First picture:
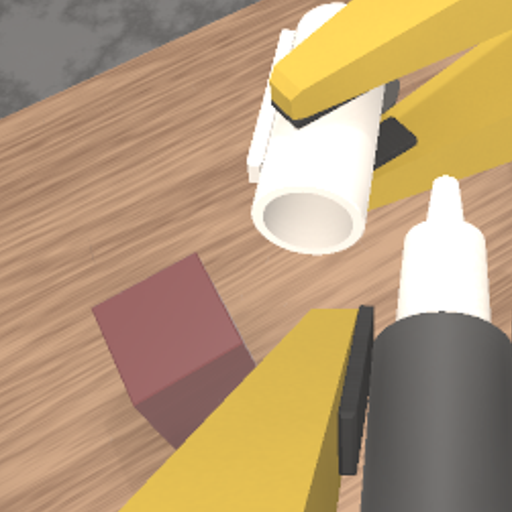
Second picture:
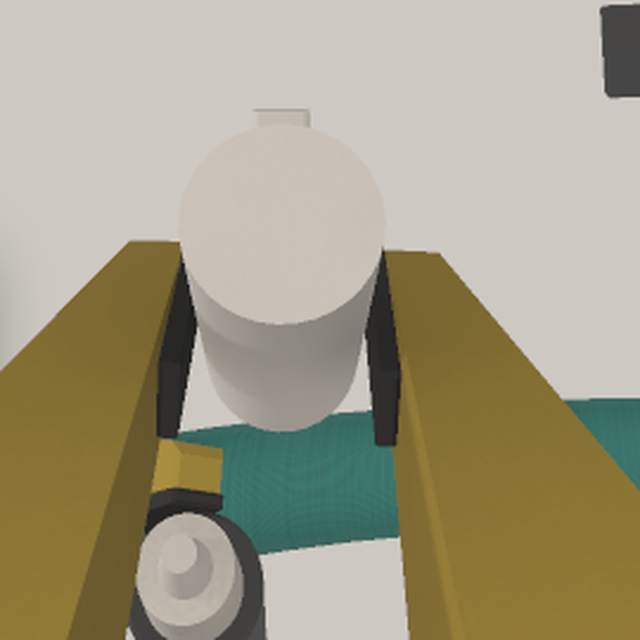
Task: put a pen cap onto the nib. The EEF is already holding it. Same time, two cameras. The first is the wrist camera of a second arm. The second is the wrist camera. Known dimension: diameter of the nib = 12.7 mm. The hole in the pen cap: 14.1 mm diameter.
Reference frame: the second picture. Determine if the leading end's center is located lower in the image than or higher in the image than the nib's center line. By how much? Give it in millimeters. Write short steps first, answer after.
Leading end at [282, 351], nib at [179, 553]
Gap along the axis ≈ 0.6 mm
Pushed straight on, it lands at [282, 353]
Its miss has a component of 200.2 px toward the top of the picture
Scale that way ≈ 9.51 px/mm
Offset = 200.2 / 9.51 = 21.1 mm
Final answer: higher, 21.1 mm

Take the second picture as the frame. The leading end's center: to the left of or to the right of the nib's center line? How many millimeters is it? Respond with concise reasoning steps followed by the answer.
Leading end at [282, 351], nib at [179, 553]
Gap along the axis ≈ 0.6 mm
Pushed straight on, it lands at [282, 353]
Its miss has a component of 95.9 px to the right
Scale that way ≈ 8.9 px/mm
Offset = 95.9 / 8.9 = 10.8 mm
Final answer: right, 10.8 mm

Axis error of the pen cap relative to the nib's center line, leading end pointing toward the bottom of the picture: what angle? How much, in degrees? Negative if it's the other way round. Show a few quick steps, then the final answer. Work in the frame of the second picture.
Leading end at [282, 351]
30 mm back along its center line: [282, 268]
If it were straight, that would be at [285, 257]
The difference has a component of 11.2 px toward the bottom of the picture
At about 10.14 px/mm, that's 11.2 / 10.14 = 1.1 mm
Its tail end leans asin(1.1 / 30) = 2° that way, so its leading end points toward the top of the picture
Final answer: -2

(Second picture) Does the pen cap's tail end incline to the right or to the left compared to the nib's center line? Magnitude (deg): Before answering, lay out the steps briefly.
Leading end at [282, 351]
30 mm back along its center line: [282, 268]
If it were straight, that would be at [285, 257]
The difference has a component of 2.5 px to the left
At about 10.44 px/mm, that's 2.5 / 10.44 = 0.2 mm
Its tail end leans asin(0.2 / 30) = 0° that way
Final answer: 0°
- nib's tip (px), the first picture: [445, 184]
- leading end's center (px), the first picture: [308, 221]
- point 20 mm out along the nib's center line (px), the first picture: [447, 91]
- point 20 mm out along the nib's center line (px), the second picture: [164, 519]
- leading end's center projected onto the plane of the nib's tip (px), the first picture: [307, 224]

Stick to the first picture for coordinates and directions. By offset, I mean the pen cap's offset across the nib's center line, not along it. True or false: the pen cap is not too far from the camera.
False

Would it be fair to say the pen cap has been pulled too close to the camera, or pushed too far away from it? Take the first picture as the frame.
pushed
